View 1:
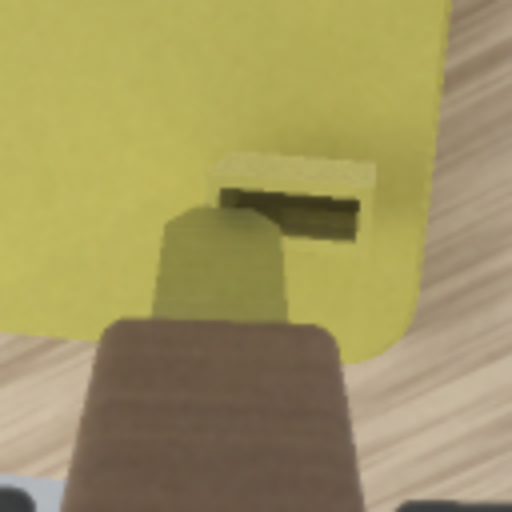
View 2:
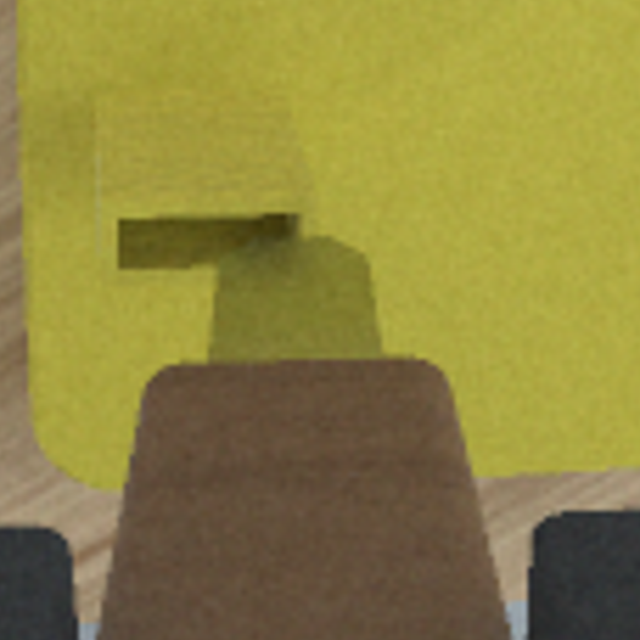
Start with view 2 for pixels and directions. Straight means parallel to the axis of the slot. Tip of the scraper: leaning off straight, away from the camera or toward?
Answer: Away
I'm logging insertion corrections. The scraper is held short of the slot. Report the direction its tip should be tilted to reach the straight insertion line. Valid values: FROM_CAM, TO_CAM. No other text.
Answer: TO_CAM
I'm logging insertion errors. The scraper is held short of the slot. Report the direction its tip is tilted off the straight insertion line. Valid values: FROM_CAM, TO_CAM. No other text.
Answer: FROM_CAM
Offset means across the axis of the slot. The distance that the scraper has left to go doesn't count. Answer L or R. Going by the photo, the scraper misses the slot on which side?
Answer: R
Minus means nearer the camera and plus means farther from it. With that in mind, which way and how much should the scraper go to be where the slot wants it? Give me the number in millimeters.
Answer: -2 mm
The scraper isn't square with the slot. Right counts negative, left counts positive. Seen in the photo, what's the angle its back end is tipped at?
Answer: 4°
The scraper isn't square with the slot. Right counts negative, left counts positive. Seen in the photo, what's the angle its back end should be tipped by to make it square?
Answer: -4°
